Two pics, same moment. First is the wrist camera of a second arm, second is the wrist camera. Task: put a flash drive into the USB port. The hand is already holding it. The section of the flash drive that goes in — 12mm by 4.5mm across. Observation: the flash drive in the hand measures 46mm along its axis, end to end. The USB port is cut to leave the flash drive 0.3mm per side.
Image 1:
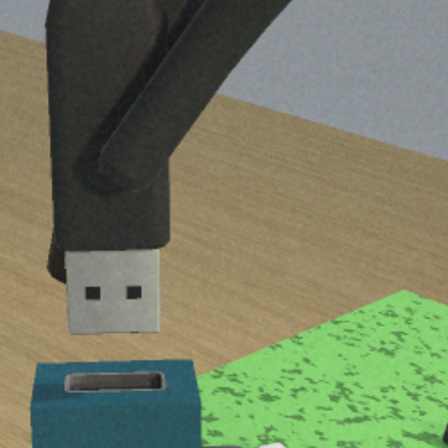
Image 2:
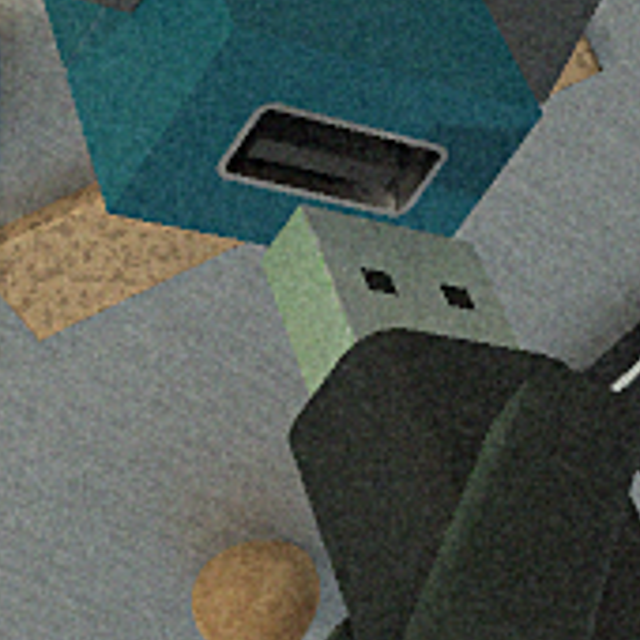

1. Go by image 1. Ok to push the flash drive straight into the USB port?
Yes. It's lined up and straight, so push it straight in.
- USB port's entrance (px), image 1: [115, 382]
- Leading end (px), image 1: [114, 327]
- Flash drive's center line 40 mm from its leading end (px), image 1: [106, 18]
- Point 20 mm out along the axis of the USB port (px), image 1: [111, 238]
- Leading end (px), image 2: [369, 249]
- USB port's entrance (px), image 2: [335, 161]
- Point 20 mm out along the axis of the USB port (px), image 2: [436, 401]
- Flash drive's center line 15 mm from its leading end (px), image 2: [448, 440]
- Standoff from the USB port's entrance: 8 mm
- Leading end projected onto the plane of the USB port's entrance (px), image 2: [333, 163]
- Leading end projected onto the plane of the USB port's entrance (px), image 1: [115, 381]
